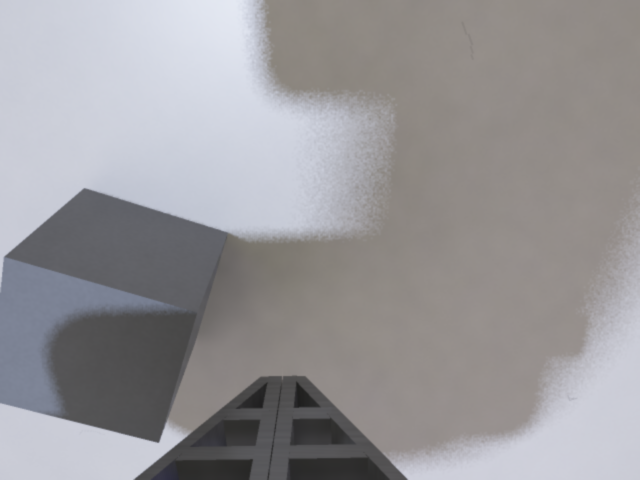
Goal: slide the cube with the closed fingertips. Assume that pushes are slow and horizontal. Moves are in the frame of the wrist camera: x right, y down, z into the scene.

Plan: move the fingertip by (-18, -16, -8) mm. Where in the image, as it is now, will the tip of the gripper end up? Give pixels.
(179, 310)

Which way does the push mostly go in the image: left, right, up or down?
left

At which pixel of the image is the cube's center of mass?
(119, 308)

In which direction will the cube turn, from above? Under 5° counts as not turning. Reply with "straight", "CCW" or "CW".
CCW

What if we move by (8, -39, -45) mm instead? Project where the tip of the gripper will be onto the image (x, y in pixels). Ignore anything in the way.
(332, 145)

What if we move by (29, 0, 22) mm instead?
(412, 363)

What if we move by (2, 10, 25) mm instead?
(297, 401)

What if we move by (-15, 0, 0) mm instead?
(204, 389)
